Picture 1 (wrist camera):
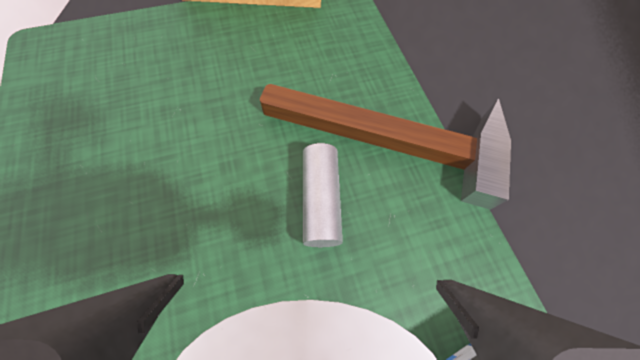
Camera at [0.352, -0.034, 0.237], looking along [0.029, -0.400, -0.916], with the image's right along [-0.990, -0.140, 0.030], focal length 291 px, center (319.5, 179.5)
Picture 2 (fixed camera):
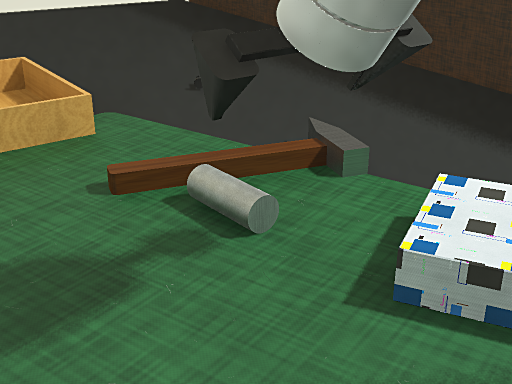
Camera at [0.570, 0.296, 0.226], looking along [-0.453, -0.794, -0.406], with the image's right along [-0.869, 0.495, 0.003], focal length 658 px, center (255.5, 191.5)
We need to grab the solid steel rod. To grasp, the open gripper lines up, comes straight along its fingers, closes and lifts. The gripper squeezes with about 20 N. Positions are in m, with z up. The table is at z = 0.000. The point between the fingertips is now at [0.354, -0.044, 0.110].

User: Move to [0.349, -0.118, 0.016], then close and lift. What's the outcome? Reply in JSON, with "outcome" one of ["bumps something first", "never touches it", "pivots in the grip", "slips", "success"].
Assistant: {"outcome": "success"}

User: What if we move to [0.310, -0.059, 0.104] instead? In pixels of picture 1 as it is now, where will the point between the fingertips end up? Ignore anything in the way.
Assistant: [413, 260]

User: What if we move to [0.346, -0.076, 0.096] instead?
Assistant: [336, 218]
